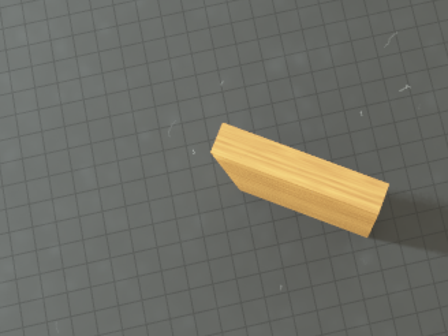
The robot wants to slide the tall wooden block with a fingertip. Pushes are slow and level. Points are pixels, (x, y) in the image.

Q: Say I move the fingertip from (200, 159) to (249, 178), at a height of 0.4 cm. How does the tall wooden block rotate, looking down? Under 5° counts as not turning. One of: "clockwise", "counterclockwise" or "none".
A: none
